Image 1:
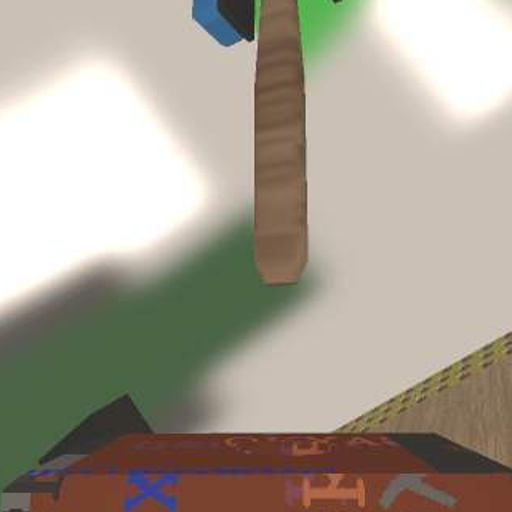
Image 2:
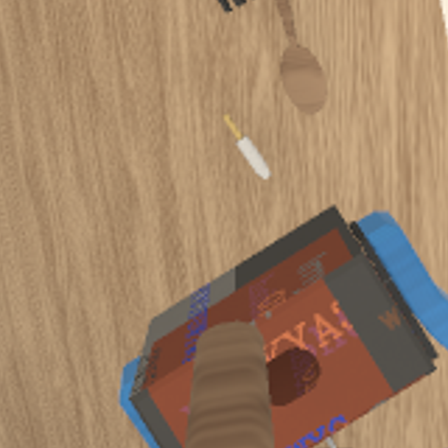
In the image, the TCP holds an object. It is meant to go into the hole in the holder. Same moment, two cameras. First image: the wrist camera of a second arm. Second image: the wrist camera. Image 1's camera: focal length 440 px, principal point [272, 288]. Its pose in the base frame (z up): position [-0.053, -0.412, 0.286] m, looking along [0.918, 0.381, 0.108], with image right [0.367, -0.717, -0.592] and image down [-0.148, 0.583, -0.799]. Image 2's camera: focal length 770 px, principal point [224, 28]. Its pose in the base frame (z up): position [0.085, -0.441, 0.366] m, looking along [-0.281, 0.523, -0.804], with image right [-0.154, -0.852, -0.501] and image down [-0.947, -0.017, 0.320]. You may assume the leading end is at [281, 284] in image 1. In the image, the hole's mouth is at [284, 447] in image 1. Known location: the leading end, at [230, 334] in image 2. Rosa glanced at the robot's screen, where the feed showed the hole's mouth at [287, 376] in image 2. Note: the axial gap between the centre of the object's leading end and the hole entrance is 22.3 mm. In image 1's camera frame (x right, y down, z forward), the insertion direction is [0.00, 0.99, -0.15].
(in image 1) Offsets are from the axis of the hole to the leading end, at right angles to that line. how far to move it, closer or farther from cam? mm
closer, 18.6 mm

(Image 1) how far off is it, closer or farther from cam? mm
farther, 18.6 mm

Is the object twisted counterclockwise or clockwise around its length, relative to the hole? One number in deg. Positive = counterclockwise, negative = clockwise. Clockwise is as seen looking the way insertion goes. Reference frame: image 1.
-22
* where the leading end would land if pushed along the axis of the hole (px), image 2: [230, 282]
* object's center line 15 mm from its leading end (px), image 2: [229, 383]

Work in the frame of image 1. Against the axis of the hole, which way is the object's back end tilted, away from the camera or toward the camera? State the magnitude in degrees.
0°
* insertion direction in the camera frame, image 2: [0.01, 0.01, 1.00]
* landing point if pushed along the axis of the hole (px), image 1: [281, 423]
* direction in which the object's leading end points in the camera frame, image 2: [0.01, 0.00, 1.00]
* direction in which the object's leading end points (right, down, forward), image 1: [0.01, 0.99, -0.15]

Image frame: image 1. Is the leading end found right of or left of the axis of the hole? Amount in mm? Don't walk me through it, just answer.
0.4 mm left

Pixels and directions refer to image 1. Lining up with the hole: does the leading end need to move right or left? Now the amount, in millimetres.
0.4 mm right

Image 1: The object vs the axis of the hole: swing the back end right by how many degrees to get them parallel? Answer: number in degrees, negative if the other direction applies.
0
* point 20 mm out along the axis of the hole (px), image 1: [283, 278]
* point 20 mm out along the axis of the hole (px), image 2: [298, 439]
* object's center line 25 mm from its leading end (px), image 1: [280, 143]
